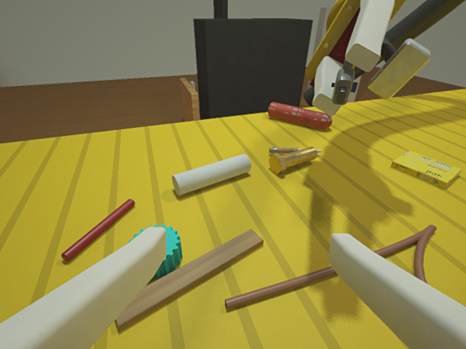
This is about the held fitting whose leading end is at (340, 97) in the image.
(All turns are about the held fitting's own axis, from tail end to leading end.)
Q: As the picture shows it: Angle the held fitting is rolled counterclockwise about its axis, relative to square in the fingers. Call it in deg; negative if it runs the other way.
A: 24

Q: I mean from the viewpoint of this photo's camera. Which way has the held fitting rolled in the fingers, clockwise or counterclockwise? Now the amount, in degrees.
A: Counterclockwise, 24°

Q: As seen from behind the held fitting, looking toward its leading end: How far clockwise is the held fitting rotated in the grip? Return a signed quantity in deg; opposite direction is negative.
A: 24
